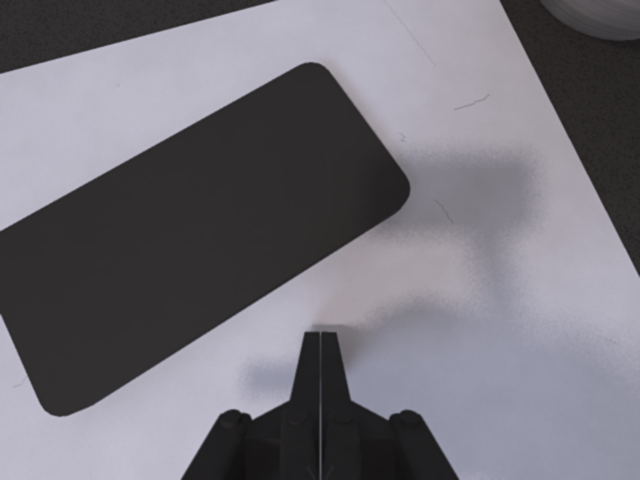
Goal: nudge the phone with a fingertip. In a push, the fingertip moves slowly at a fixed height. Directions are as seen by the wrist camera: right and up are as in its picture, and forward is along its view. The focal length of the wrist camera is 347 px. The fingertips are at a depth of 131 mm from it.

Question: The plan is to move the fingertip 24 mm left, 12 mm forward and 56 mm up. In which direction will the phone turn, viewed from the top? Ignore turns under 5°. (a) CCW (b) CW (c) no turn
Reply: a

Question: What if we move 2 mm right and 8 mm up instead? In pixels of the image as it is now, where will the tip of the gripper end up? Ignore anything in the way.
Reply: (326, 335)
